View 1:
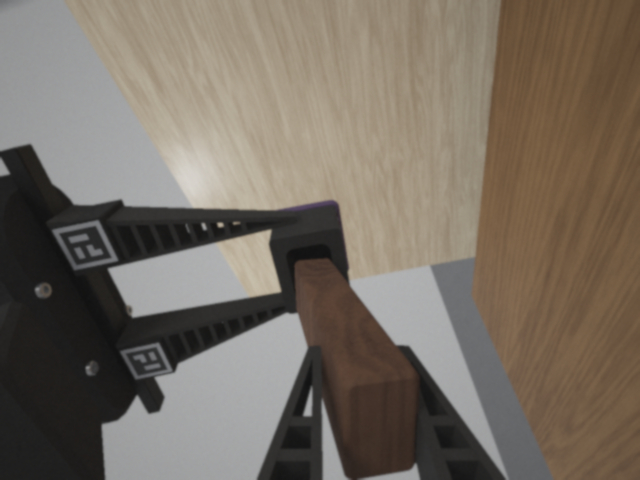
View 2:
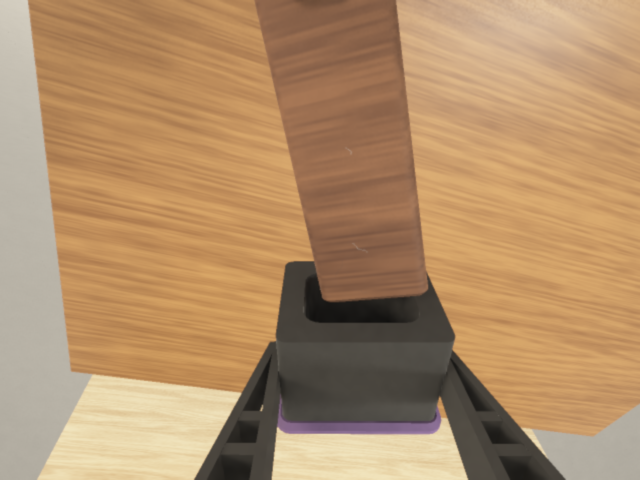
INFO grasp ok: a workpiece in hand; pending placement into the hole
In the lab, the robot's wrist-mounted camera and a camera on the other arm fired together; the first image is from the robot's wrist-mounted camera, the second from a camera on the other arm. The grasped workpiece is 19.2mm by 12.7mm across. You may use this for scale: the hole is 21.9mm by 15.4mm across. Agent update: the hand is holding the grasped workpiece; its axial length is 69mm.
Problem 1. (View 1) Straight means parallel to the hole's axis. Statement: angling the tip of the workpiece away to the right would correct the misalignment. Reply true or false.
true
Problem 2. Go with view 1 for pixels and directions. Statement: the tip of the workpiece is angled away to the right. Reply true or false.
false
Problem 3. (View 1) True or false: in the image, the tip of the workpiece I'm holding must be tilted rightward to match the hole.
True
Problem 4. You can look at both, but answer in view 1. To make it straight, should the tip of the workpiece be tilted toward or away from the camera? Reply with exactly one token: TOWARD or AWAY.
TOWARD
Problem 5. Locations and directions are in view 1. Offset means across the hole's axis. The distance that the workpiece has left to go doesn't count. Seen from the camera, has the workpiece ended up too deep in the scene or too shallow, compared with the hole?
Too deep
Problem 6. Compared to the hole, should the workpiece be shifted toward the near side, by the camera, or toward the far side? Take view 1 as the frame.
Toward the near side, 2.9 mm.
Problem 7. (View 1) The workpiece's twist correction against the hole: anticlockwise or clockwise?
The twist correction is anticlockwise.
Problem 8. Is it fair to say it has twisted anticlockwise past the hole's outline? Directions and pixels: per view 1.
No
